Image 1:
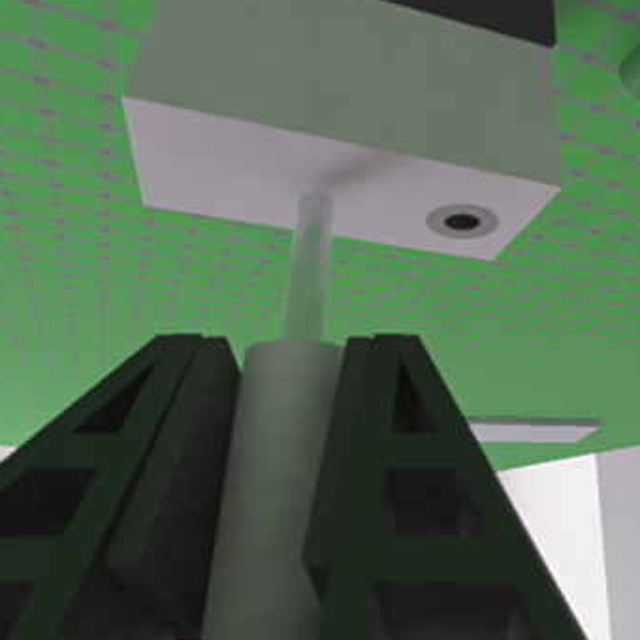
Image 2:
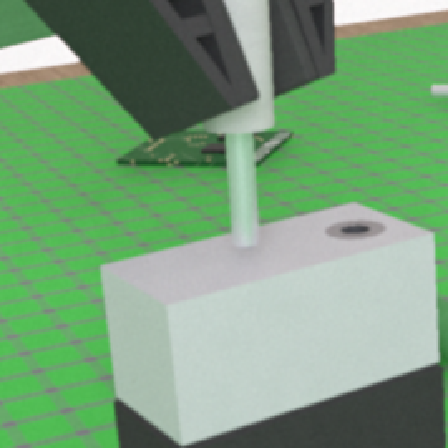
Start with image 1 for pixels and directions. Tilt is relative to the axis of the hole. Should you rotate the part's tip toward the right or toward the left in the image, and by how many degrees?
Toward the right, 2°
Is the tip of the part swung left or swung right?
It's swung left.
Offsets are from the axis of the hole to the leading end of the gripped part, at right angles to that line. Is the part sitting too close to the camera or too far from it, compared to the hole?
Too close
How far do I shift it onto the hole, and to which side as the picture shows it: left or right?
17.4 mm to the right
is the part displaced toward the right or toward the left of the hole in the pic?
toward the left
